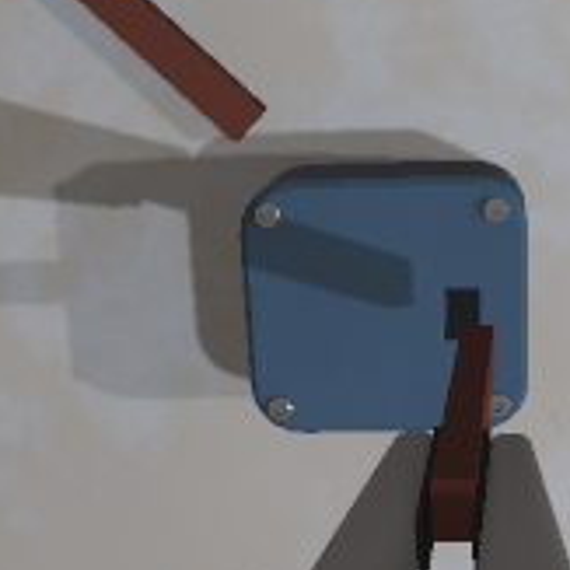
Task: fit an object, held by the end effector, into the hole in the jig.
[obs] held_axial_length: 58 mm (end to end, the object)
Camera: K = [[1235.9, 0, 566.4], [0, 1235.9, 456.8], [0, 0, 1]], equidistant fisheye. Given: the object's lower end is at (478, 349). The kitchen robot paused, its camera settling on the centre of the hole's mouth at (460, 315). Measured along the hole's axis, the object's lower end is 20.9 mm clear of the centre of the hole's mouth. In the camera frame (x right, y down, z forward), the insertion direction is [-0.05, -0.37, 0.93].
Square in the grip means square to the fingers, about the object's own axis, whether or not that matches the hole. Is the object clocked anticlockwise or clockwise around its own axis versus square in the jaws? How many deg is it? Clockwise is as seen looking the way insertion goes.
0°

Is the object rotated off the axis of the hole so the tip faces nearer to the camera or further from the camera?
nearer

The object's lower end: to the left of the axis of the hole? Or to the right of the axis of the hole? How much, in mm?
3.4 mm right

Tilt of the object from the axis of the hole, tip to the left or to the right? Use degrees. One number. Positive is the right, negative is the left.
2
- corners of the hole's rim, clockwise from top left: (442, 289), (478, 289), (479, 340), (443, 340)
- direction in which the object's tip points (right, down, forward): [-0.02, -0.40, 0.91]
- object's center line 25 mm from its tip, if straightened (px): (475, 400)
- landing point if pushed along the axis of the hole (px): (480, 314)
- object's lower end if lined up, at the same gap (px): (456, 349)
